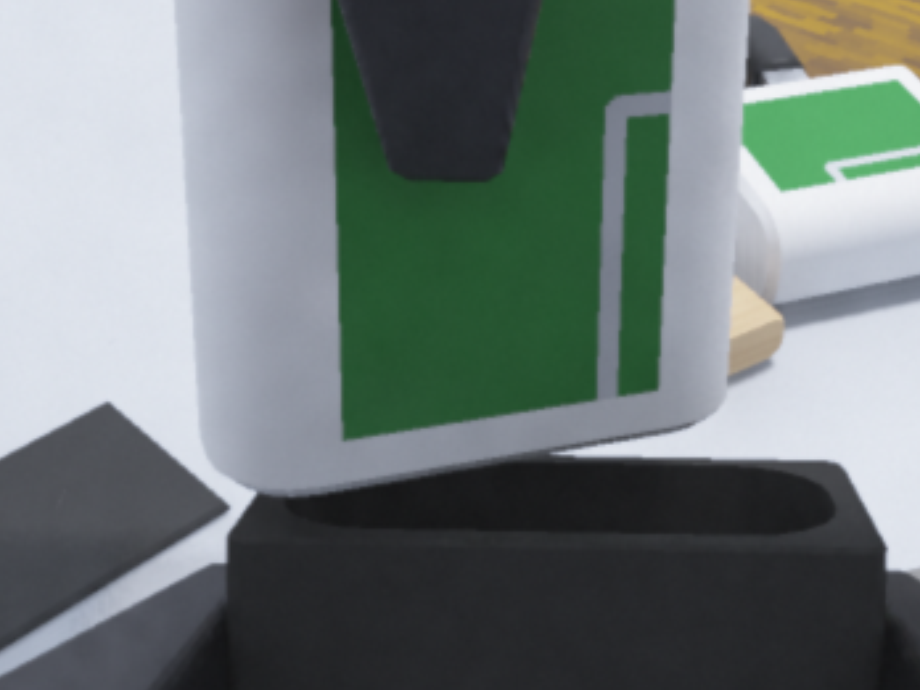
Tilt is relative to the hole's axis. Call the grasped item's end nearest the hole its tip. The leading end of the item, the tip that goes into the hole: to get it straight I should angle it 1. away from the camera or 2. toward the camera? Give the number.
2
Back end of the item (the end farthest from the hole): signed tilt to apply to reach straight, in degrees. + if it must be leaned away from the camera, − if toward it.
14°
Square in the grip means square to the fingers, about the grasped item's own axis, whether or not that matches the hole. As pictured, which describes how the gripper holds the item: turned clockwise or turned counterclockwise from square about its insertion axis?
It's held turned counterclockwise from square.
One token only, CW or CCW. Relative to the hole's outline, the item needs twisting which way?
CW
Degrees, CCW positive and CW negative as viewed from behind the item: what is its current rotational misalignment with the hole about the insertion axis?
22°
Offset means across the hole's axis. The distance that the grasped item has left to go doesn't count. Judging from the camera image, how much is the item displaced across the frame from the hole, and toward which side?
7.7 mm toward the left
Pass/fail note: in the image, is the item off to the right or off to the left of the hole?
Off to the left
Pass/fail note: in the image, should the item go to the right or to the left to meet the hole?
To the right
